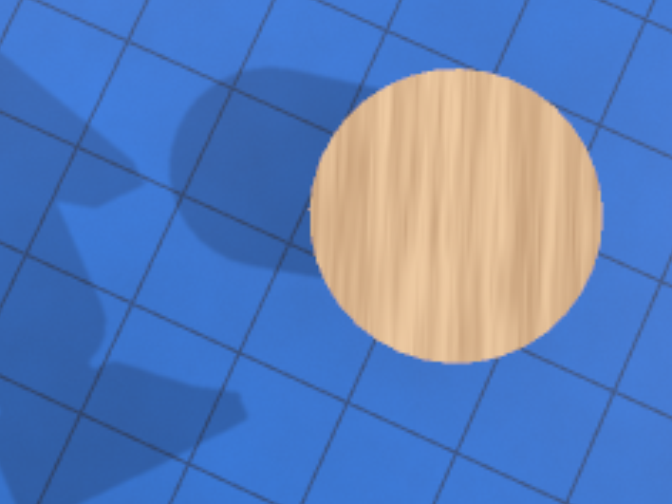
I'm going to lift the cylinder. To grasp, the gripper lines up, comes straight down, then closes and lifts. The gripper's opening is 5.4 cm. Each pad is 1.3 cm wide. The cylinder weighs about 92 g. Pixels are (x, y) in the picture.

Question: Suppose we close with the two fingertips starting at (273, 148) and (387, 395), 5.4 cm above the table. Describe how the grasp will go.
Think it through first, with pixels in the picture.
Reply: Way in: clear.
The fingers overlap it by 2.0 cm from their tips.
They meet a corner or a slope.
That's too steep for friction to hold.
Answer: It slips out as the fingers close.
